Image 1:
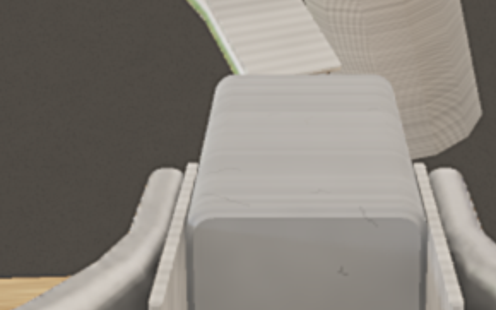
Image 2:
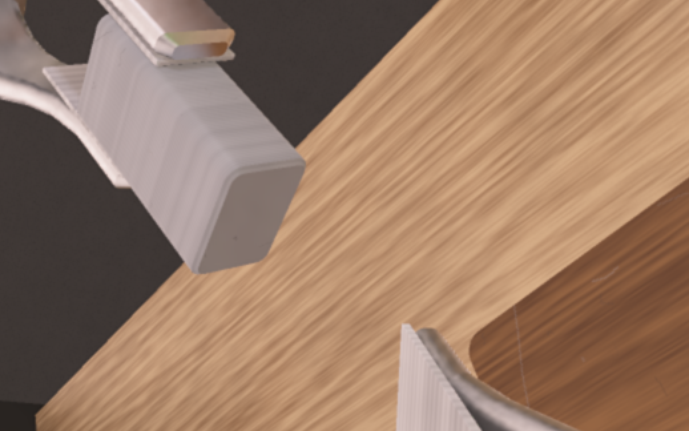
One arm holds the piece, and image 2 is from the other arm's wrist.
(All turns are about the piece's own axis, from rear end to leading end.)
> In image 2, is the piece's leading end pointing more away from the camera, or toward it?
Toward
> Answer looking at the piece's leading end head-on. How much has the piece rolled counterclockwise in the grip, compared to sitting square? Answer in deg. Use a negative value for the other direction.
0
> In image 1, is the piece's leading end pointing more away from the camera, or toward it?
Away
